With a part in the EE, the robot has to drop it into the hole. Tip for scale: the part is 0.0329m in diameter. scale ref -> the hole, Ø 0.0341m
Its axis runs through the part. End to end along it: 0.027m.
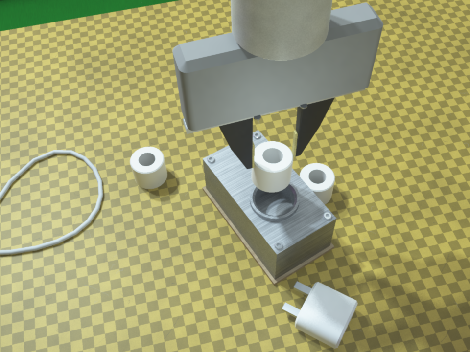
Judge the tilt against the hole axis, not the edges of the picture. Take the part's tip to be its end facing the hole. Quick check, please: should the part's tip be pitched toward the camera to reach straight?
No

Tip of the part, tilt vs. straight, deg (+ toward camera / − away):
3.4°

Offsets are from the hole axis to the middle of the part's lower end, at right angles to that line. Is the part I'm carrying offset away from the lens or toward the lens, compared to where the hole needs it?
It's offset away from the lens.

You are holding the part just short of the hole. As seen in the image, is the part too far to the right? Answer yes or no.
No
